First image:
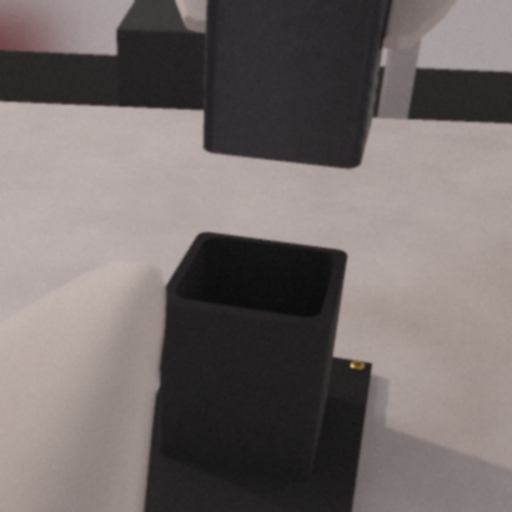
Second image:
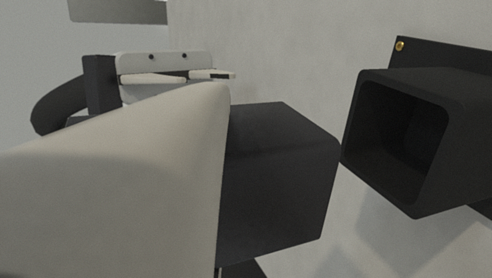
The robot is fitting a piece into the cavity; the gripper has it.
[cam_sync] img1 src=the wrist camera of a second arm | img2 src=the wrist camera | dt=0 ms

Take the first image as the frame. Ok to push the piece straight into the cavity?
Not yet. Move the piece 6 mm left and 1 mm away from the camera. Then push it straight in.
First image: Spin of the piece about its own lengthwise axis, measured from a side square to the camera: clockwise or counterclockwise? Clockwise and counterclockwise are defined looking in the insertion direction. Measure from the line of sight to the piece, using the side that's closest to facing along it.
Clockwise
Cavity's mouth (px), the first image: (258, 274)
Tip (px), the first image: (290, 136)
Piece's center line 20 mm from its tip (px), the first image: (297, 58)
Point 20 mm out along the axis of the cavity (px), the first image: (263, 212)
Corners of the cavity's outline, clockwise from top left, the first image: (207, 235), (336, 253), (319, 319), (171, 297)
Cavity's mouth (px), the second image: (385, 139)
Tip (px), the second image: (298, 166)
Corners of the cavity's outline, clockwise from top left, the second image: (362, 77), (453, 110), (412, 210), (342, 158)
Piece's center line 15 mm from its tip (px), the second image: (262, 172)
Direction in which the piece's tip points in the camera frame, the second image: [0.92, -0.11, 0.37]
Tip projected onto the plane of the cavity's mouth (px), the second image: (381, 151)
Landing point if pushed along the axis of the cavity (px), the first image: (277, 276)
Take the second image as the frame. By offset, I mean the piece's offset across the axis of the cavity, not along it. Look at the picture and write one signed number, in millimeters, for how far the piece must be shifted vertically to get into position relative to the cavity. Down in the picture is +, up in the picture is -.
-5 mm
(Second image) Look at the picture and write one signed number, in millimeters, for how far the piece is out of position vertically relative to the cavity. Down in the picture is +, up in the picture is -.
+5 mm
